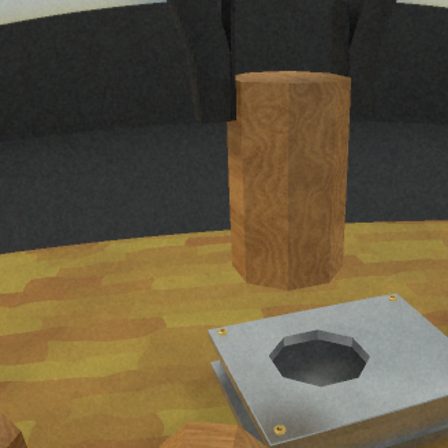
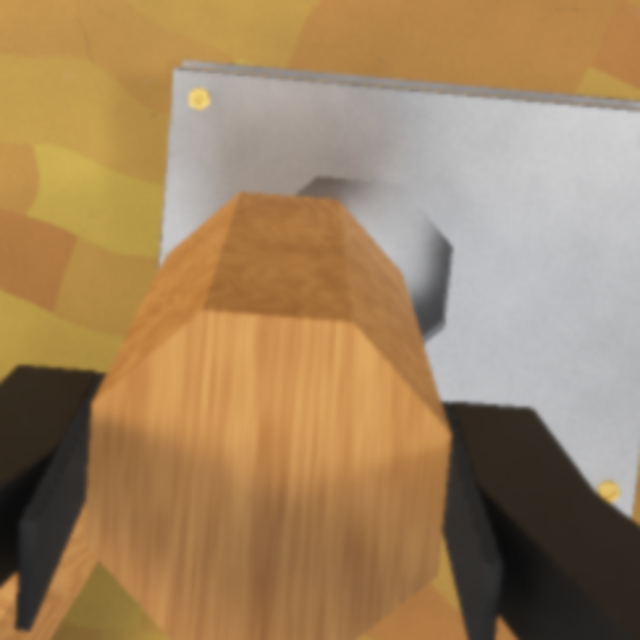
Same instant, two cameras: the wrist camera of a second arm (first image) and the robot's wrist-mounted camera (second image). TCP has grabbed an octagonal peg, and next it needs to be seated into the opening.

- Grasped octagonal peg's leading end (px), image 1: [287, 265]
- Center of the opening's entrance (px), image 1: [319, 356]
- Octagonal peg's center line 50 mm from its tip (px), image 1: [288, 134]
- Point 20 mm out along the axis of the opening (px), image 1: [321, 314]
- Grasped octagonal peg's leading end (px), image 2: [280, 310]
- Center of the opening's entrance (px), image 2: [349, 278]
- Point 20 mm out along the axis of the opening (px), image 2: [352, 305]
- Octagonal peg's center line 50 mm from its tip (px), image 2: [270, 421]
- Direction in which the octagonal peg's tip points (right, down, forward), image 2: [0.06, -0.12, 0.99]
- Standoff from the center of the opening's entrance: 41.8 mm
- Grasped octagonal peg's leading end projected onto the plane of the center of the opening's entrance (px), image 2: [285, 252]
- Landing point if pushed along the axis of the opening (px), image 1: [287, 357]
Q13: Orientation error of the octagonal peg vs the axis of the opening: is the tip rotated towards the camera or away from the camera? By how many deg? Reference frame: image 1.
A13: 0.0 degrees
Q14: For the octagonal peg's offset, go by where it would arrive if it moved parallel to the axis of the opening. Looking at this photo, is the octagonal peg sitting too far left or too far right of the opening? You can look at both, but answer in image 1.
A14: It's sitting too far left.
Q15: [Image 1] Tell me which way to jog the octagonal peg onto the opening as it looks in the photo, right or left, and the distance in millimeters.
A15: Right, 13.3 millimeters
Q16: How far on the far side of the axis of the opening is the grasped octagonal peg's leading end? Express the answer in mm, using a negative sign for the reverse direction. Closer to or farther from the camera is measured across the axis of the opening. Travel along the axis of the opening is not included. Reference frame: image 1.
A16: -1.6
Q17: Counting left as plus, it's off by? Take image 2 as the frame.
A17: 12.5 mm
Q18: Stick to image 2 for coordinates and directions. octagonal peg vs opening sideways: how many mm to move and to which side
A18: 12.5 mm, right
